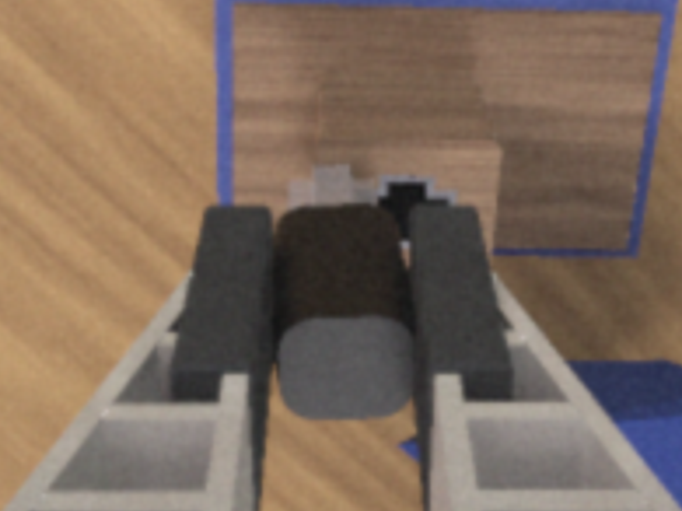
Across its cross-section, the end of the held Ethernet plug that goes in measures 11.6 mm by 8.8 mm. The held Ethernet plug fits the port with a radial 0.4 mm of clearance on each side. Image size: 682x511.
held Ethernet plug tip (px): x=331, y=201
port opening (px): x=404, y=219
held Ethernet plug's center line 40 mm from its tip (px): x=346, y=360
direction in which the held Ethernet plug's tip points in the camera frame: [-0.05, -0.39, 0.92]
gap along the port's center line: 2.8 mm
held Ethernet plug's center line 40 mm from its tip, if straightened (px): x=335, y=370

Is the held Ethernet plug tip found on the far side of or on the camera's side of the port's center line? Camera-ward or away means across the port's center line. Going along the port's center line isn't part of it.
camera's side

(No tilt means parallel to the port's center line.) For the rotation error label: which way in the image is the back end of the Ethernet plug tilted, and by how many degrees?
Right, 2°

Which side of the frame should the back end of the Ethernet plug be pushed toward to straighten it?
Left

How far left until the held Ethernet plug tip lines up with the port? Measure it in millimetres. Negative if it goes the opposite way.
-10.0
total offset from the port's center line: 11.4 mm
